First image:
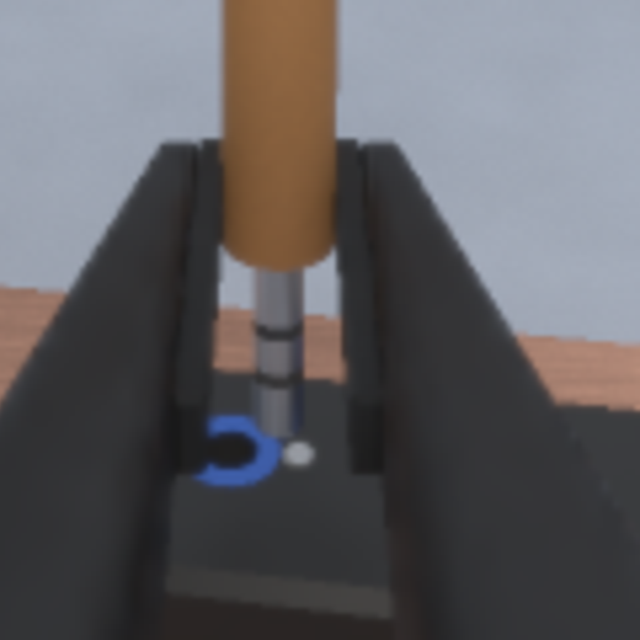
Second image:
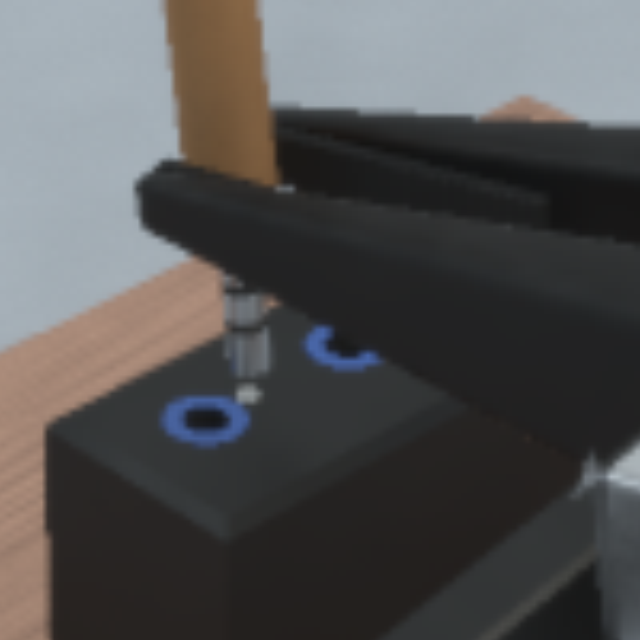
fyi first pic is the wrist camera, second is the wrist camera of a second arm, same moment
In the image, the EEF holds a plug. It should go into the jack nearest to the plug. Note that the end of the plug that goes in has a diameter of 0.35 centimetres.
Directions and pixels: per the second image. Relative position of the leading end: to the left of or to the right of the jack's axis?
Right
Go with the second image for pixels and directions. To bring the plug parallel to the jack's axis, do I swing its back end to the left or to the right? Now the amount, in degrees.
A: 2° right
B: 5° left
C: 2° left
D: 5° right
D
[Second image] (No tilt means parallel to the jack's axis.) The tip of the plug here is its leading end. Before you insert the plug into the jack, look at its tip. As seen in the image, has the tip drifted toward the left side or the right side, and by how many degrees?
The right side, 5 degrees
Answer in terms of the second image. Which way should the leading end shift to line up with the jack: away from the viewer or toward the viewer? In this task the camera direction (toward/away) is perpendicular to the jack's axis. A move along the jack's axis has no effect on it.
Toward
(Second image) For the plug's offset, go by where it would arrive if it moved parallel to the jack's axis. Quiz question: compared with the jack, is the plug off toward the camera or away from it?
Away from it
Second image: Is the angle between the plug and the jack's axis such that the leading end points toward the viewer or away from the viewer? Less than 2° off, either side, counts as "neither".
Toward
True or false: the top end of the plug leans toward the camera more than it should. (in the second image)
False
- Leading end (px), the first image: (278, 428)
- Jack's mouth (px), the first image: (230, 450)
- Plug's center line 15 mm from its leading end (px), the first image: (279, 229)
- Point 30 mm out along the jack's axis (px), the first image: (227, 75)
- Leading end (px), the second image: (252, 371)
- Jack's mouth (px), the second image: (205, 419)
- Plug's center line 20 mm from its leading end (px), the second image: (227, 148)
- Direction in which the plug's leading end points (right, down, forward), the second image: [0.12, 0.94, 0.30]
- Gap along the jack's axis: 4 mm
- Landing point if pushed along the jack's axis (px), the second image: (252, 411)
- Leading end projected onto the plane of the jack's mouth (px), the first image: (278, 473)
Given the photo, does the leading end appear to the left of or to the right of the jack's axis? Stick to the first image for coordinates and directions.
Right
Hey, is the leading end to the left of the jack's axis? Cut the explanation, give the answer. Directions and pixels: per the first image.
No
